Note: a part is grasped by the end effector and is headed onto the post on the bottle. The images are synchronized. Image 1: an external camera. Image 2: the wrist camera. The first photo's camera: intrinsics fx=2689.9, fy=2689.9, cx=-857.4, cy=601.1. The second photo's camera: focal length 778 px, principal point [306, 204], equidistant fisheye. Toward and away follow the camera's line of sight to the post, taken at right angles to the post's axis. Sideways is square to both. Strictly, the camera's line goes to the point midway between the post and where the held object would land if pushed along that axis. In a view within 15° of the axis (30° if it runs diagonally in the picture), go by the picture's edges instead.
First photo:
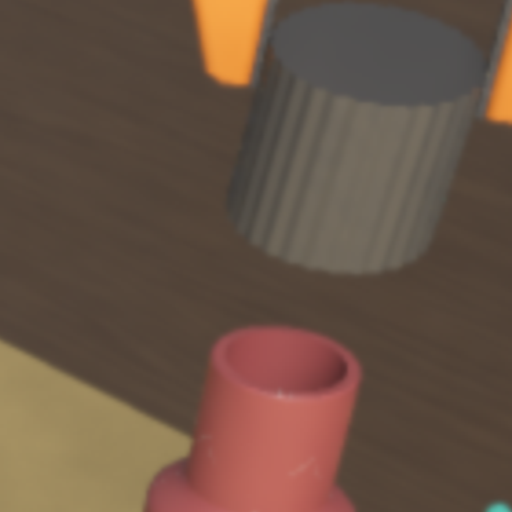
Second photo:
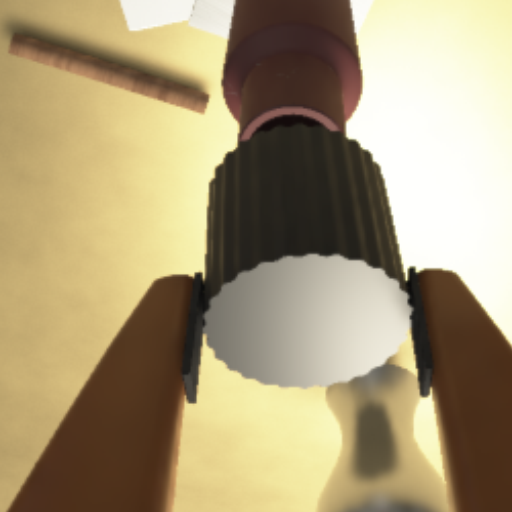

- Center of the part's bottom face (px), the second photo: [297, 196]
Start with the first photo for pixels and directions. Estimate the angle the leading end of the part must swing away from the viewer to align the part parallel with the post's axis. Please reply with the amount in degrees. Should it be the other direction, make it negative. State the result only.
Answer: -4
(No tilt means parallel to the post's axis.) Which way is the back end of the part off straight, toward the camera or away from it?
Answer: Toward the camera, by 4°.
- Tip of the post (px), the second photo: [292, 153]
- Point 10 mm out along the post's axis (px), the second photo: [292, 188]
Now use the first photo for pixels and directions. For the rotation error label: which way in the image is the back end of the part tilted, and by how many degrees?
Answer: Right, 3°
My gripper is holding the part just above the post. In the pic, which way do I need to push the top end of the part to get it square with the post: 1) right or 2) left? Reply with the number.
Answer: 2
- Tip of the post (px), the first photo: [285, 361]
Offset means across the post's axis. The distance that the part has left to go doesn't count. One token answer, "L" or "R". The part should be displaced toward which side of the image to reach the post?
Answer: L
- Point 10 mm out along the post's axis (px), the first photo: [301, 296]
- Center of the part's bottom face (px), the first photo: [327, 217]
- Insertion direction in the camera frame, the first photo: [0.05, 0.80, 0.59]
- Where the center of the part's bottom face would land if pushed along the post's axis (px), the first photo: [297, 343]
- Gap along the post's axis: 19 mm
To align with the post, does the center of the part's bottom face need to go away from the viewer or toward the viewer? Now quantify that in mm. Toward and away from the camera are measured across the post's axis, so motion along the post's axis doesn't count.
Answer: Toward, 5 mm
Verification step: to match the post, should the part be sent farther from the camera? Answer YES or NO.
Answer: NO
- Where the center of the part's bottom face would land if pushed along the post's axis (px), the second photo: [296, 127]
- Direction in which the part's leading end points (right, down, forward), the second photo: [-0.07, -0.66, 0.75]
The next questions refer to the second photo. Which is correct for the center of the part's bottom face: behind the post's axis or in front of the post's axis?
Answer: In front
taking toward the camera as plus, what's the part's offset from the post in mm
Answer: +5 mm
